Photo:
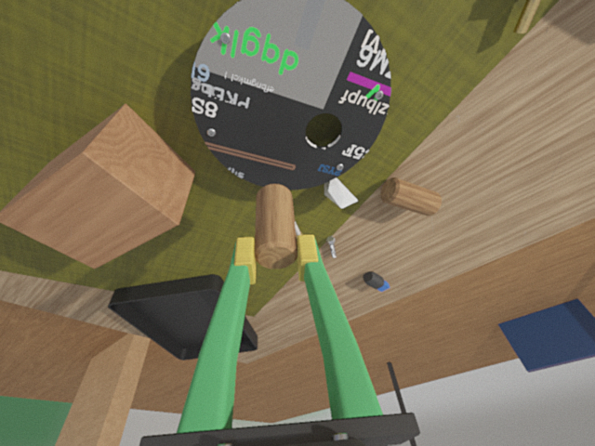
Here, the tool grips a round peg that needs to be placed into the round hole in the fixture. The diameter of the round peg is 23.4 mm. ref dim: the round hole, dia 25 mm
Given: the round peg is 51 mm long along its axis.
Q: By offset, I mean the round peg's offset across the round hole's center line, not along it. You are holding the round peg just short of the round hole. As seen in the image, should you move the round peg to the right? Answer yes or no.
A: Yes
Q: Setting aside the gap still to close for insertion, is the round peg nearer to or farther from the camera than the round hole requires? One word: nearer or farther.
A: farther
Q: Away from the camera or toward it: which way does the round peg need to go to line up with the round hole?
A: toward
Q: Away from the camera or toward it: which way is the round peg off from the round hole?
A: away
